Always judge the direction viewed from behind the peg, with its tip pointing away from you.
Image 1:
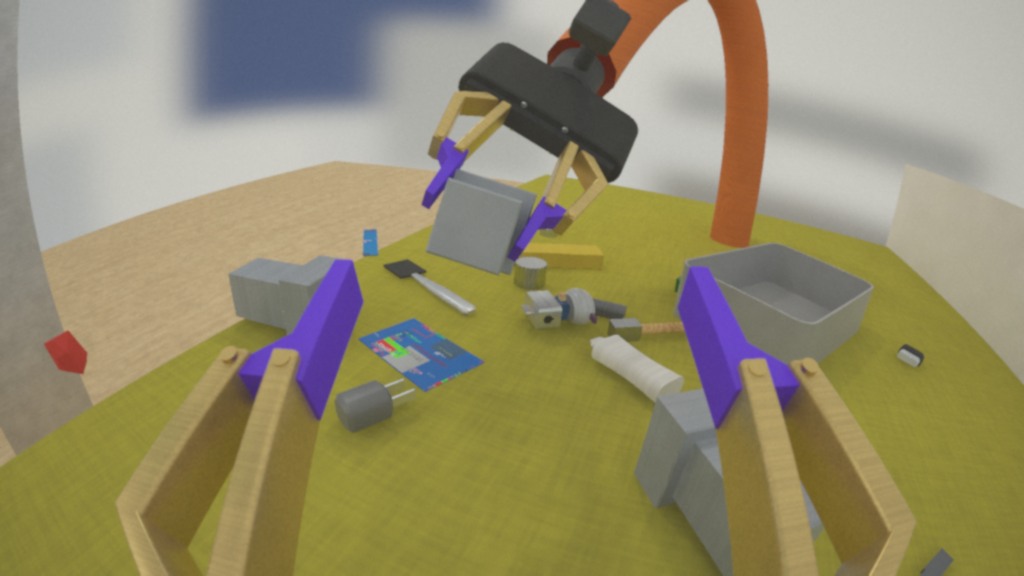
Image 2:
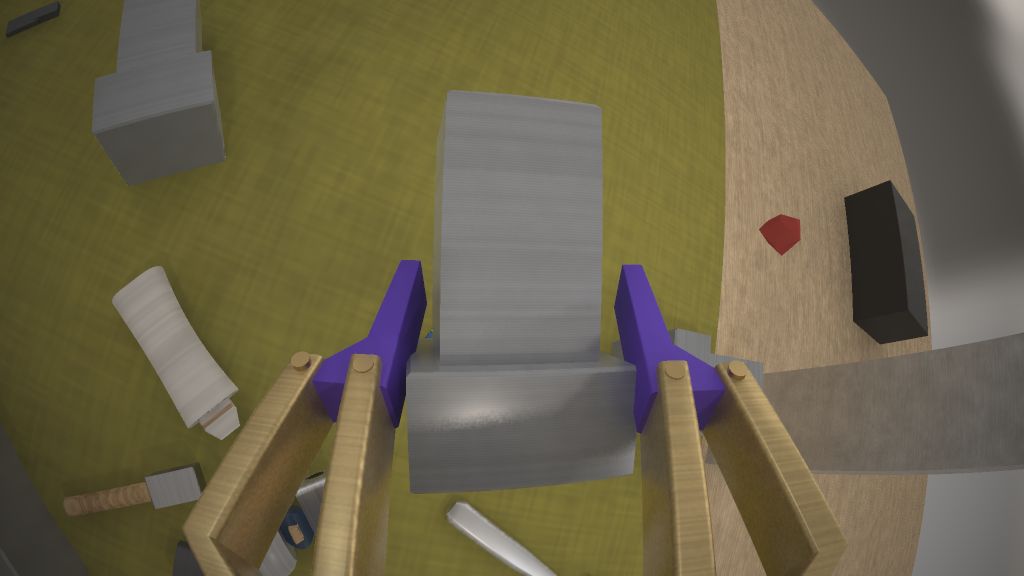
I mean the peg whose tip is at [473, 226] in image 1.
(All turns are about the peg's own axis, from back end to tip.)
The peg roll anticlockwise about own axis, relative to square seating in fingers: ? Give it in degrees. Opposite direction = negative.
-13
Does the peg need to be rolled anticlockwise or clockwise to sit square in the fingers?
Anticlockwise
